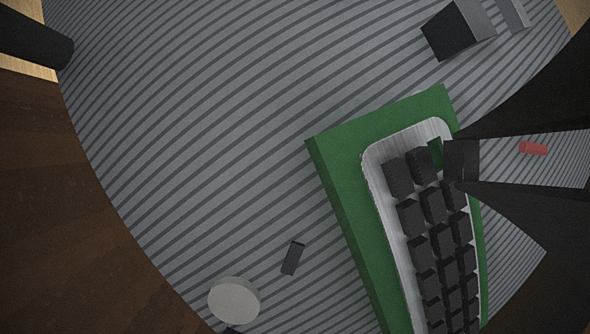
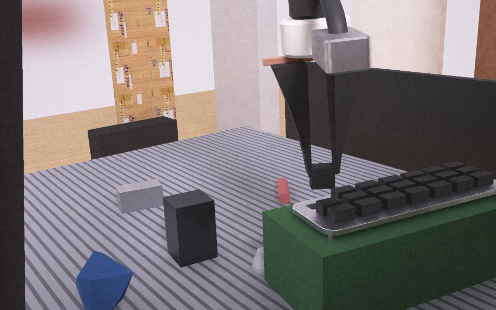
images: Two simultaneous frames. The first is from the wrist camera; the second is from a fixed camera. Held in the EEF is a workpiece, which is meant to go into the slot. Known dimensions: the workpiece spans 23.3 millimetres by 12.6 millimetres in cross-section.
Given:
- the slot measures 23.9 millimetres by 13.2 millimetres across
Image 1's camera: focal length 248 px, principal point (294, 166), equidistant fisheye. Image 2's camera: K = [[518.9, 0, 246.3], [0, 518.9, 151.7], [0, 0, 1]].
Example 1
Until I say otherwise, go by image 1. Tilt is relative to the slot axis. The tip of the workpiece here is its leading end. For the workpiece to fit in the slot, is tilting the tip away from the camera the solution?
No
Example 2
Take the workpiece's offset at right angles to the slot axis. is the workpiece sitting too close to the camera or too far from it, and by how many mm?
too close to the camera, 5 mm
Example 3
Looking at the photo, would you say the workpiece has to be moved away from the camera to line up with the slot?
Yes
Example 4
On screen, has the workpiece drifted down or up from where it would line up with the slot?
Down
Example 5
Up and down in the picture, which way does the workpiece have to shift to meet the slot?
Up
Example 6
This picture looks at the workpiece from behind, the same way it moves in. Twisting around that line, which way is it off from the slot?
Clockwise.
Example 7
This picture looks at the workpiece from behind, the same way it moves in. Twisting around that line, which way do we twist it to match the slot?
Counterclockwise.
